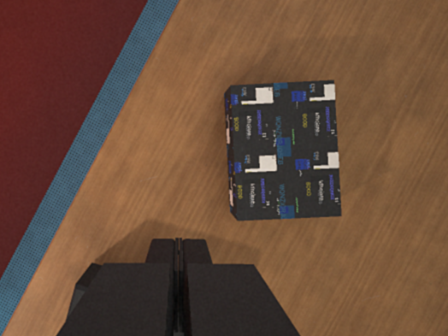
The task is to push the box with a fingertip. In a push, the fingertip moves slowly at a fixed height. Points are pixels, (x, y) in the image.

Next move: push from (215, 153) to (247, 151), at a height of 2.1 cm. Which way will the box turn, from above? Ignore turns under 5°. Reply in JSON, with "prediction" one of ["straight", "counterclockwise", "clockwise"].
{"prediction": "straight"}
